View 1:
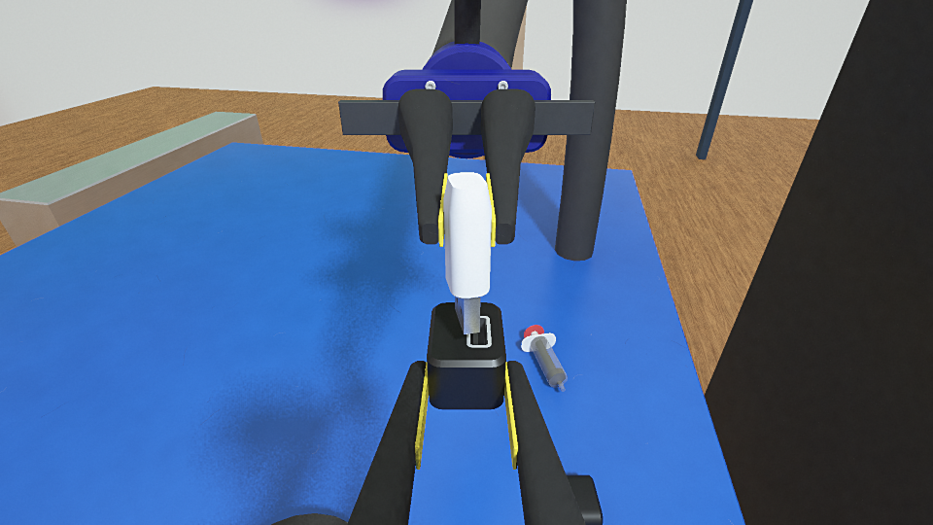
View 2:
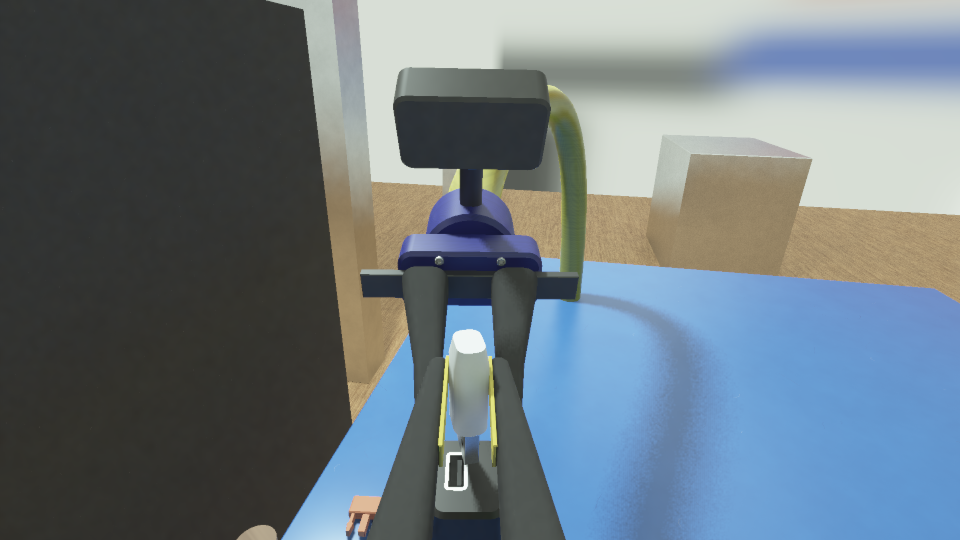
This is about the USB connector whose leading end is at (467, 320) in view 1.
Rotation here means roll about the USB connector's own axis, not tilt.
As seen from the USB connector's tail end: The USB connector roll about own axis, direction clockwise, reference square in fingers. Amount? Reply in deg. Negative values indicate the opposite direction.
-12

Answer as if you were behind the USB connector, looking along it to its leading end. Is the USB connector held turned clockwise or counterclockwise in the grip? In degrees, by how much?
12° counterclockwise

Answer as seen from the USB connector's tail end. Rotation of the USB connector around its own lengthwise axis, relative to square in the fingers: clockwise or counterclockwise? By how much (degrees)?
12° counterclockwise

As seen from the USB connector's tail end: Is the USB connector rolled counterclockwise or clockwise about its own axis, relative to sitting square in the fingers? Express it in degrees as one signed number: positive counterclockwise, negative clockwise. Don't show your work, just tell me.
+12
